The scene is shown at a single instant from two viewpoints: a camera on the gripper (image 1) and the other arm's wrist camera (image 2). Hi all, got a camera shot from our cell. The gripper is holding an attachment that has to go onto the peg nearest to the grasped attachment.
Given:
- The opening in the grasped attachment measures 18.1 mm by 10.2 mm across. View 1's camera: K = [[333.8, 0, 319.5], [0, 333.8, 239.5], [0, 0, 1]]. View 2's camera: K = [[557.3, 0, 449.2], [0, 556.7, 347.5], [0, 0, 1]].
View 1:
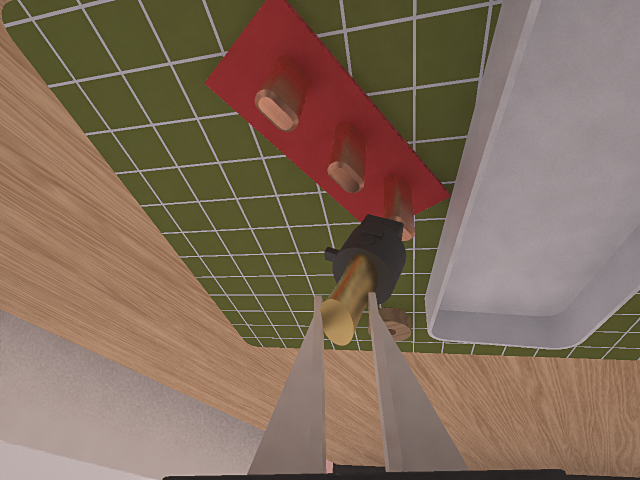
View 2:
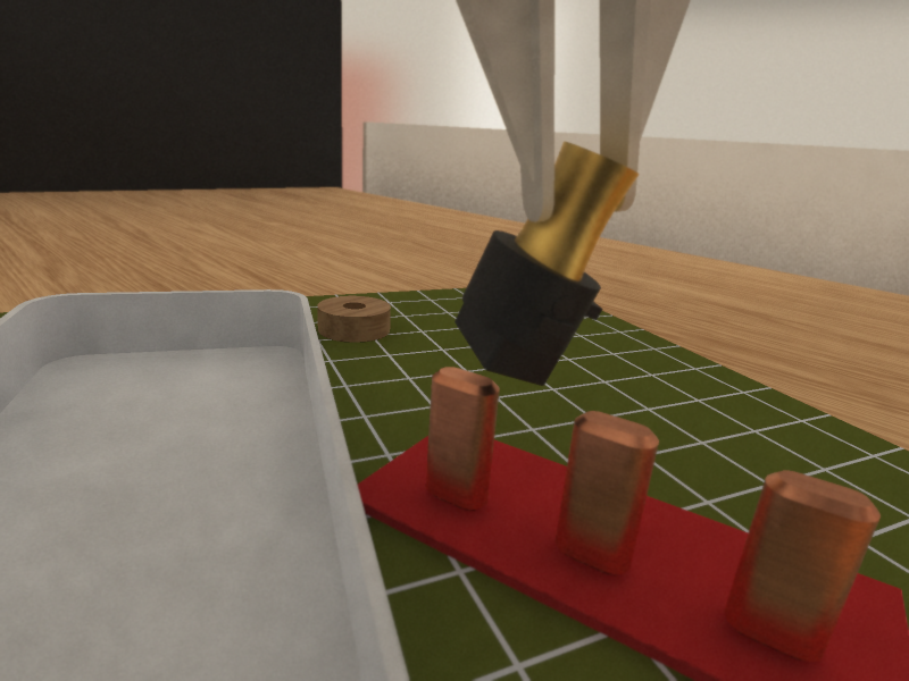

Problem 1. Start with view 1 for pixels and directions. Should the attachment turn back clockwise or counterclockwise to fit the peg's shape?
counterclockwise
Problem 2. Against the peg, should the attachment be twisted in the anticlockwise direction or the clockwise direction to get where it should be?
anticlockwise
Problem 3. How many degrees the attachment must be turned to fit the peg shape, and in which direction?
40° counterclockwise
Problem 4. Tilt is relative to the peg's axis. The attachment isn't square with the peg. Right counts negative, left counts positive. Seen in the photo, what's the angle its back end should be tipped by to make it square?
-18°
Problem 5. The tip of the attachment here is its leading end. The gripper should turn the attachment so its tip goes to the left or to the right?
So the tip goes to the left.
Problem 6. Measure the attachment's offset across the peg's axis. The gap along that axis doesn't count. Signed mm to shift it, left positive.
-7.2 mm
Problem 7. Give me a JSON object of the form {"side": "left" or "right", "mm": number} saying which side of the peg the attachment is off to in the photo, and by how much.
{"side": "left", "mm": 7.2}
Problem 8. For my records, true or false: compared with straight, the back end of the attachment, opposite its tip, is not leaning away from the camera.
True
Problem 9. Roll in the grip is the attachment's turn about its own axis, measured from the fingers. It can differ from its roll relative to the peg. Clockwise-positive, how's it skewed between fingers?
+3°
